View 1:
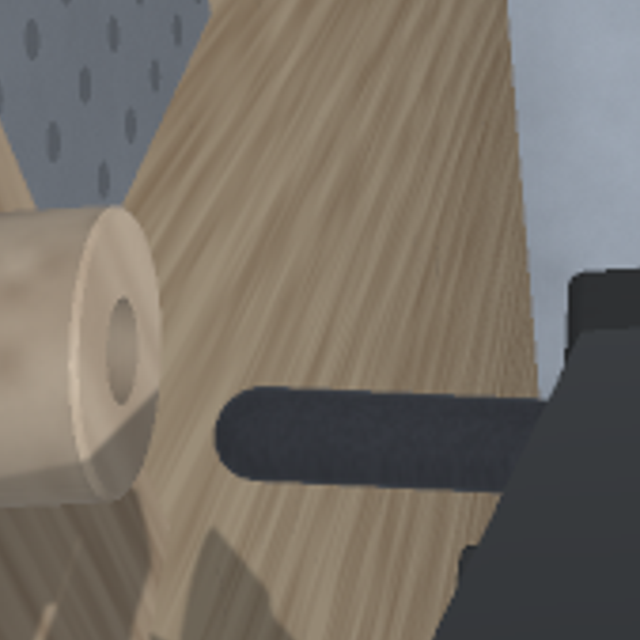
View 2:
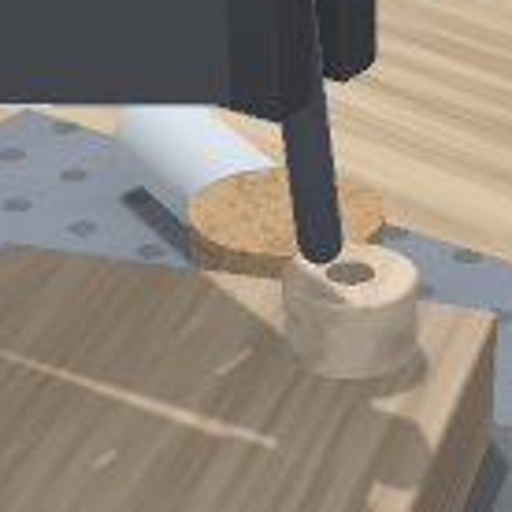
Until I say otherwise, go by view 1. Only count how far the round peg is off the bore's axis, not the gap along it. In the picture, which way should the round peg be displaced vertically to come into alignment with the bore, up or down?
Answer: Up
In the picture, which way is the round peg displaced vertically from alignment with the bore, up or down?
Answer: Down
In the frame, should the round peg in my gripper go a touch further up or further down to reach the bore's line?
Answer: up
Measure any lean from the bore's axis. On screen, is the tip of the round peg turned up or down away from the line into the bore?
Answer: up
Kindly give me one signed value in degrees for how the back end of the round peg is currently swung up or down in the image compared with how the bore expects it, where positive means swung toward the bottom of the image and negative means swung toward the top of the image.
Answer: +5°
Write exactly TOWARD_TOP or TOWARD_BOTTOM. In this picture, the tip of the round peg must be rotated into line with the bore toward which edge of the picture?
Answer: TOWARD_BOTTOM
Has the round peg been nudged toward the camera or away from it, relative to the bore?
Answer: Away from it
